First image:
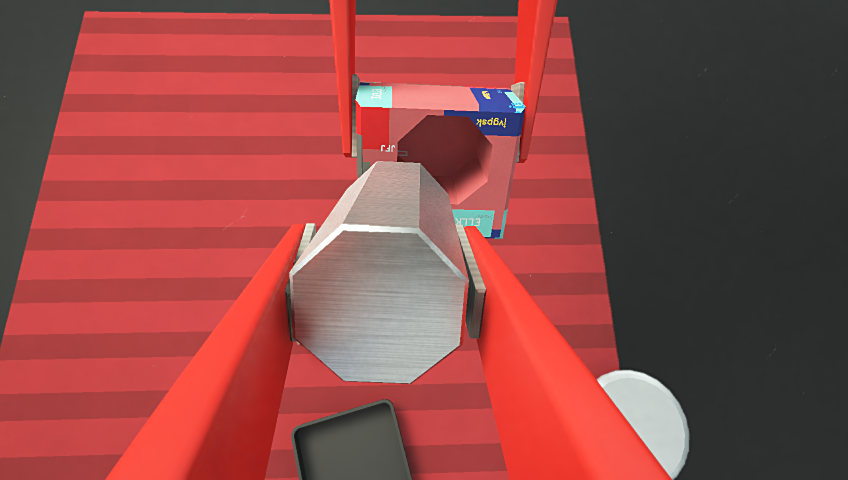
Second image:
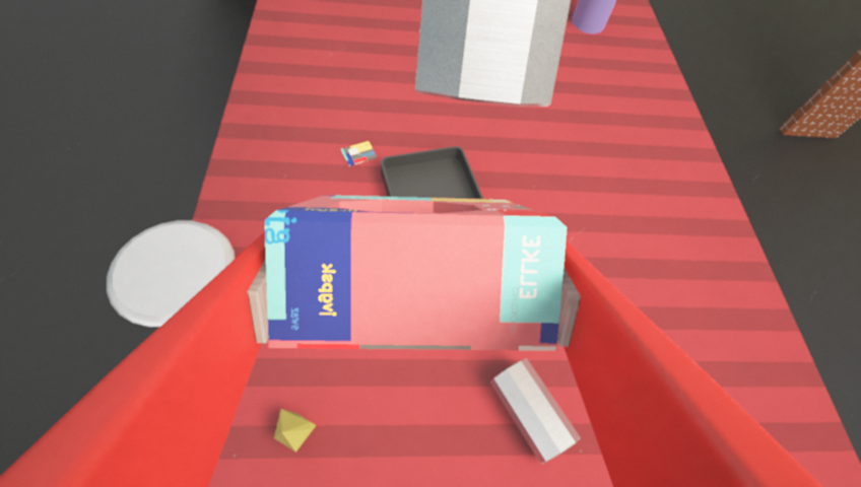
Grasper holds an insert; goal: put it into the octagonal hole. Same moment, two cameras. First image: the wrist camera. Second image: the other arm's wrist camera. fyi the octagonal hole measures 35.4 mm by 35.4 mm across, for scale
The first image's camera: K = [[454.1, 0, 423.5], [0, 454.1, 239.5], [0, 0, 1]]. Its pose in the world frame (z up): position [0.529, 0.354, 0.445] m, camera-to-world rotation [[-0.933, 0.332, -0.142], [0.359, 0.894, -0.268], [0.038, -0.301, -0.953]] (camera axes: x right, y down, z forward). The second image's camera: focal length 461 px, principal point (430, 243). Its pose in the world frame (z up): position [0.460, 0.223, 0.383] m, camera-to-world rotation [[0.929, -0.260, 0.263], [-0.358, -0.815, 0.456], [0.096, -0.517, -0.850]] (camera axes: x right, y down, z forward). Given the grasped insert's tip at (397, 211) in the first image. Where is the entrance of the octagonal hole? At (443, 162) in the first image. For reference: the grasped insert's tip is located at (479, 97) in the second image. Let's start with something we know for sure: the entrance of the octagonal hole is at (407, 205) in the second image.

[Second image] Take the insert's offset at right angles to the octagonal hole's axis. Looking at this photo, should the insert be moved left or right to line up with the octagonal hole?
It should be moved left.
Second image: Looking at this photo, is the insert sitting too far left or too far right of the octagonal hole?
It's sitting too far right.
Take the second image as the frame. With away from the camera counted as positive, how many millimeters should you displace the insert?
-8.0 mm
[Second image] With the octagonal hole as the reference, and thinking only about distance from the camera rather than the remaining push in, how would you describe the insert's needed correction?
Closer to the camera
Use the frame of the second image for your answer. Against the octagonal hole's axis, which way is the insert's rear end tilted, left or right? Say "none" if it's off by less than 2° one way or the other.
Right
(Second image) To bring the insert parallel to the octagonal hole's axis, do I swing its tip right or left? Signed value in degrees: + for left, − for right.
-4.6
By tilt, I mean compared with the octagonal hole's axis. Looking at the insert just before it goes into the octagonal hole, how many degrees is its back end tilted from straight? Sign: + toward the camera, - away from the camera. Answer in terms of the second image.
+12.3°
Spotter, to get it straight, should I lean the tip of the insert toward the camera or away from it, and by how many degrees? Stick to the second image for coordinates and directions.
Toward the camera, 12.3°
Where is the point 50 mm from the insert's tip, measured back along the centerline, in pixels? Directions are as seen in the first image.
(386, 270)
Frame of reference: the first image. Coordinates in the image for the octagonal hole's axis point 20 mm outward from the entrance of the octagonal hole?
(449, 184)
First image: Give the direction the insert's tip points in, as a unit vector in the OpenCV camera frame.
[-0.01, -0.33, 0.94]
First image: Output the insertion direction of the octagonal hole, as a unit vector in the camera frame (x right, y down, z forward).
[-0.06, -0.53, 0.85]
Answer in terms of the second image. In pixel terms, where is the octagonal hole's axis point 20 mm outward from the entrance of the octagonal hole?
(409, 122)
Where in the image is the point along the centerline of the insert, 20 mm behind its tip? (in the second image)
(491, 10)
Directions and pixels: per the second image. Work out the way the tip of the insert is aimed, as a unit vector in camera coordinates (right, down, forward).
[-0.10, 0.92, 0.37]
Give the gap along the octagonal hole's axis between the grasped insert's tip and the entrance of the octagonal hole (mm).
27.4 mm
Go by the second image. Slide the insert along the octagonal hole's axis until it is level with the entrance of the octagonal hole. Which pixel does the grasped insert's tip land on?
(474, 205)
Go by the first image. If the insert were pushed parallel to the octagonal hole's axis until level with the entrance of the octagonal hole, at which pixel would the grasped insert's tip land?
(396, 177)
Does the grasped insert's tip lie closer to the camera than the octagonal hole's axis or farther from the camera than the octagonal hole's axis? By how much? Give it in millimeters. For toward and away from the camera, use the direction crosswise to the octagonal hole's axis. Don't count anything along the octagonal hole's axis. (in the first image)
Farther, 3.6 mm
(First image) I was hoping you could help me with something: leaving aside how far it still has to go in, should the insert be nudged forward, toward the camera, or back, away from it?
forward
